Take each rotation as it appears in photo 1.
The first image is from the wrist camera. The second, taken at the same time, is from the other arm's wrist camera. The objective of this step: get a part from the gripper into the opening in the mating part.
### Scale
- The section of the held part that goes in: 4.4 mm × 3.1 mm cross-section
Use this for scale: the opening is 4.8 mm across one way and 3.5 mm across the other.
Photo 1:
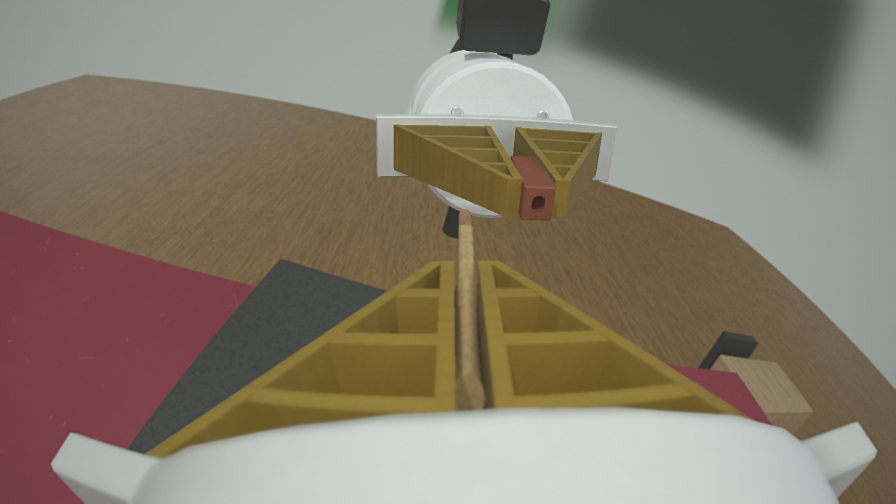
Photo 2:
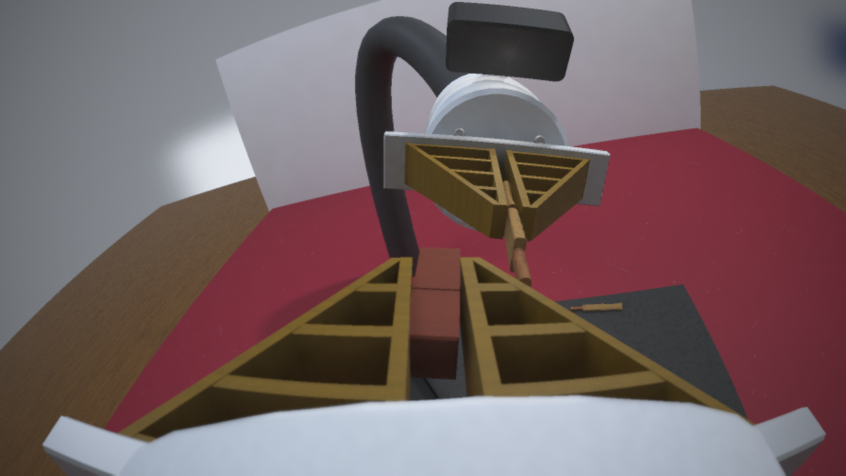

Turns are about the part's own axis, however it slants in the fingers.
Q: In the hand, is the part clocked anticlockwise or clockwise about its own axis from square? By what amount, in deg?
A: 0°
